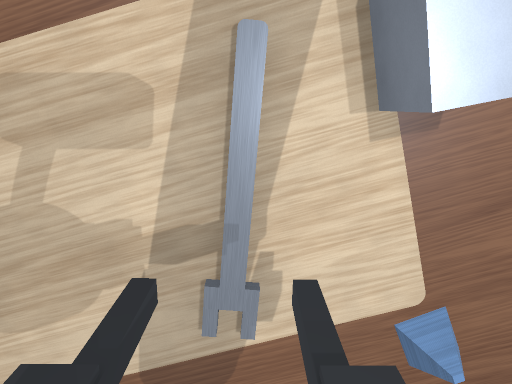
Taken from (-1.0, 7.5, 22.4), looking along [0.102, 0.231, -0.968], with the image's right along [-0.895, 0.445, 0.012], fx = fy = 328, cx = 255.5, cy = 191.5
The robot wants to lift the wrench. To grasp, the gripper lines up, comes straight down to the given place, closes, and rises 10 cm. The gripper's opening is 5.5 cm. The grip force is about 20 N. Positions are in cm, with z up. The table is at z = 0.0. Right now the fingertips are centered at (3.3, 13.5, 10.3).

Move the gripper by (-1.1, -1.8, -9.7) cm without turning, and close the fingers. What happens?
It's held firmly, and lifts cleanly.
